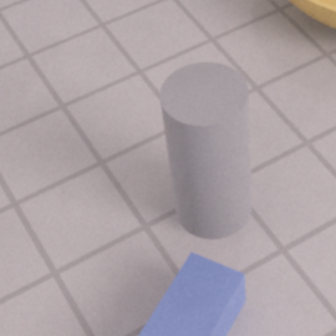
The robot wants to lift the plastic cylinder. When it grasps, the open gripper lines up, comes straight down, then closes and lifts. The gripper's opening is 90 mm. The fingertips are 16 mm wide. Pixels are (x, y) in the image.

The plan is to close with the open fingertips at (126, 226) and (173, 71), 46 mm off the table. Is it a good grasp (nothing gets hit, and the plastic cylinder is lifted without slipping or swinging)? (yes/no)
no
